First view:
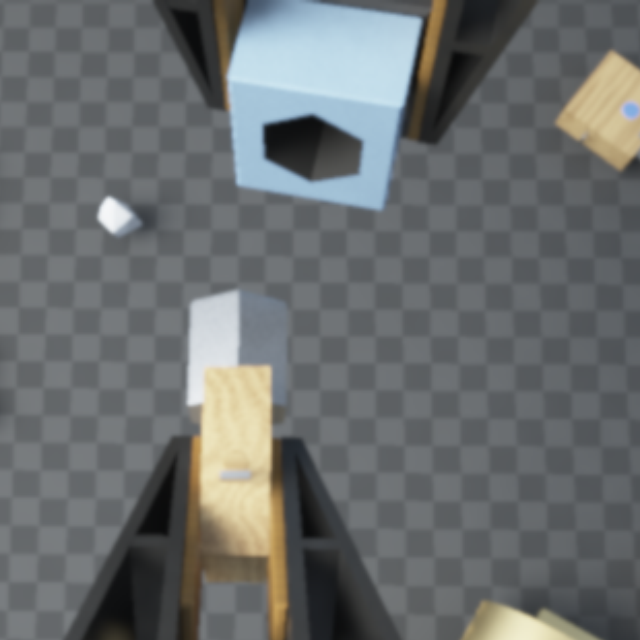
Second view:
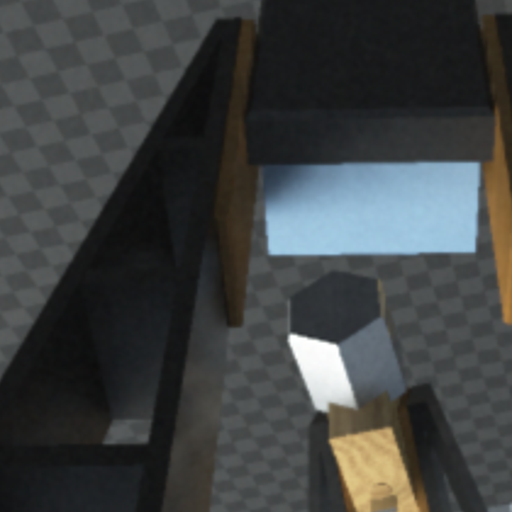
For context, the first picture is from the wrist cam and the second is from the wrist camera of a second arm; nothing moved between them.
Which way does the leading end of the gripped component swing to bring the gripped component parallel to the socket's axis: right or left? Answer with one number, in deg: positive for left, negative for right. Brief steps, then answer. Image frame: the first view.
Leading end at (238, 312)
30 mm back along its center line: (236, 488)
If it were straight, that would be at (196, 483)
The difference has a component of 39.8 px right
At about 6.33 px/mm, that's 39.8 / 6.33 = 6.3 mm
Its rear end leans asin(6.3 / 30) = 12° that way, so its leading end points left
Answer: -12
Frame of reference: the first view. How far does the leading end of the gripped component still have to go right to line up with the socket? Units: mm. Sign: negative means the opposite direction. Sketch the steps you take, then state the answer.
Leading end at (238, 312), socket at (311, 150)
Gap along the axis ≈ 28.6 mm
Pushed straight in, it lands at (276, 161)
Its miss has a component of 31.9 px left
Scale that way ≈ 5.92 px/mm
Offset = 31.9 / 5.92 = 5.4 mm
Answer: 5.4
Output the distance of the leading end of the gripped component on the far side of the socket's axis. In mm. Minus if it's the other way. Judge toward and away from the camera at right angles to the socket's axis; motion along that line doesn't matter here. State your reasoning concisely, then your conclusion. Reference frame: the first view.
The first view: leading end at (238, 312), socket at (311, 150)
The second view: leading end at (334, 306), socket at (371, 185)
Let g be the gap along the axis, d the offset away from the first view's camera, and s the offset to the right in the first view
s ≈ -5.4 mm
In the first view it looks 27.0 mm out along the axis: 0.83 g + 0.55 d + 0.01 s = 27.0
In the second view it looks 19.2 mm out along the axis: 0.78 g - 0.62 d - 0.08 s = 19.2
Solving: g = 28.7 mm, d = 5.9 mm
Answer: 5.9
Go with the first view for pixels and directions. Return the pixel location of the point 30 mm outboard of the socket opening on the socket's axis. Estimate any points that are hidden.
(273, 313)
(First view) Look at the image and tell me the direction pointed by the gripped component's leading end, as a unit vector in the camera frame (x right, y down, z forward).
[0.02, -0.97, 0.23]
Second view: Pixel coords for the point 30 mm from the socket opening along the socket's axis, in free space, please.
(373, 335)
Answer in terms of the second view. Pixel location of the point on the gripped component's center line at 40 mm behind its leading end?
(388, 461)
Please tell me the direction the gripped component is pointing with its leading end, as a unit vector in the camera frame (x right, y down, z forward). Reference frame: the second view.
[-0.22, -0.81, -0.55]
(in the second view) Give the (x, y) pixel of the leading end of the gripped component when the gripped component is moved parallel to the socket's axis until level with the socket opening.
(328, 164)
